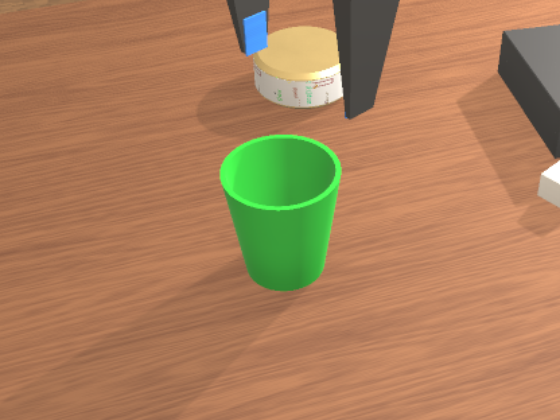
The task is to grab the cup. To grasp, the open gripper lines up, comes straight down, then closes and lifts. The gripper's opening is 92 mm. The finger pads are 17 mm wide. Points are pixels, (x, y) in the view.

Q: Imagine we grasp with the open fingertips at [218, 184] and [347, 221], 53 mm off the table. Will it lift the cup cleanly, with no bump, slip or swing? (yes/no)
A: yes
